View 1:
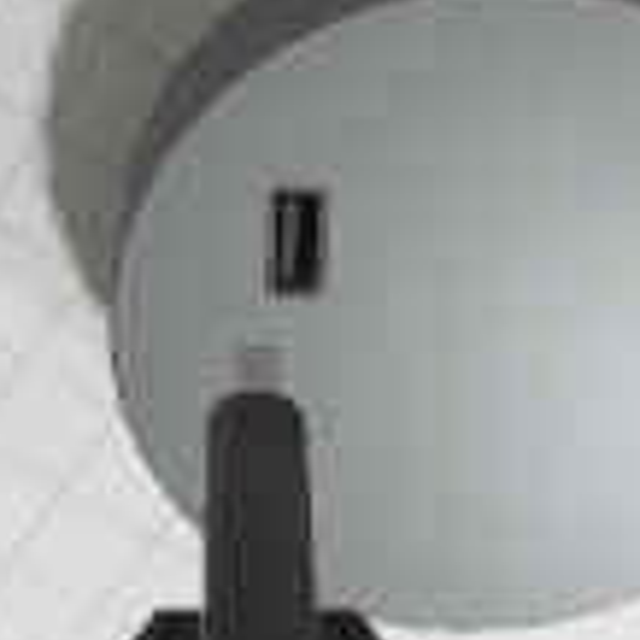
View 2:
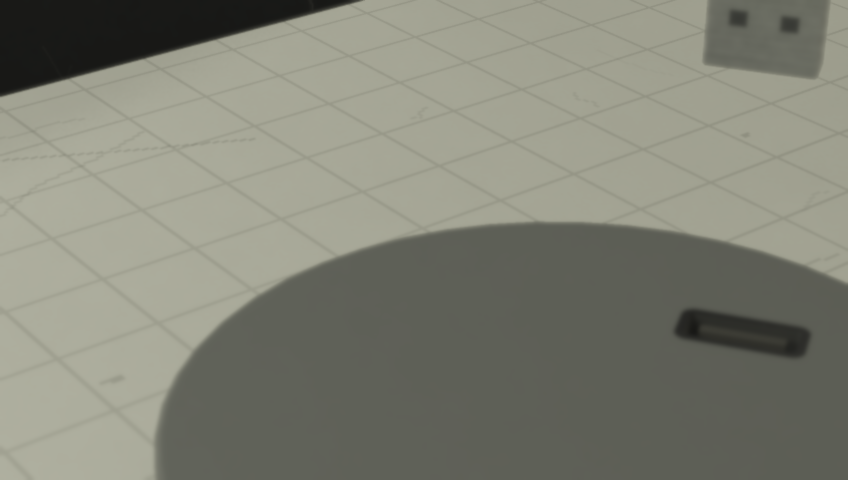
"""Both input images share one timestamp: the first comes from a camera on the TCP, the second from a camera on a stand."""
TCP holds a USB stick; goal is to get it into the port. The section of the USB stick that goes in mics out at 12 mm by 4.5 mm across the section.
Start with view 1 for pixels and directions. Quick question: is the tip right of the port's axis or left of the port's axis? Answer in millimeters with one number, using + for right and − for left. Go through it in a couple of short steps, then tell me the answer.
Tip at (254, 397), port at (297, 242)
Gap along the axis ≈ 29.7 mm
Pushed straight in, it lands at (252, 253)
Its miss has a component of 45.5 px left
Scale that way ≈ 8.89 px/mm
Offset = 45.5 / 8.89 = 5.1 mm
=> -5.1

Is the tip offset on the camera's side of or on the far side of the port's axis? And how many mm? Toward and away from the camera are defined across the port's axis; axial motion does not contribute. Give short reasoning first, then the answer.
View 1: tip at (254, 397), port at (297, 242)
View 2: tip at (762, 64), port at (742, 333)
Let g be the gap along the axis, d the offset away from view 1's camera, and s the offset to the right in view 1
s ≈ -5.1 mm
In view 1 it looks 14.9 mm out along the axis: 0.47 g + 0.88 d + 0.02 s = 14.9
In view 2 it looks 28.2 mm out along the axis: 0.86 g + 0.03 d - 0.51 s = 28.2
Solving: g = 29.7 mm, d = 1.2 mm
=> 1.2 mm to the far side

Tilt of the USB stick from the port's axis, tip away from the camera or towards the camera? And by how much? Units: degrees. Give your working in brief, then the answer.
Tip at (254, 397)
30 mm back along its center line: (257, 594)
If it were straight, that would be at (257, 594)
The difference has a component of 0.0 px away from the camera
At about 9.61 px/mm, that's 0.0 / 9.61 = 0.0 mm
Its rear end leans asin(0.0 / 30) = 0° that way
=> 0°
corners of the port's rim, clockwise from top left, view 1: (276, 192), (321, 192), (317, 290), (274, 290)
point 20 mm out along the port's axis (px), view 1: (303, 333)
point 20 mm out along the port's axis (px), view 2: (759, 169)
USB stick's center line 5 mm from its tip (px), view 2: (767, 20)
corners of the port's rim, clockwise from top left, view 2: (690, 312), (802, 331), (795, 354), (681, 334)
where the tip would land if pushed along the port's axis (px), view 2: (737, 308)
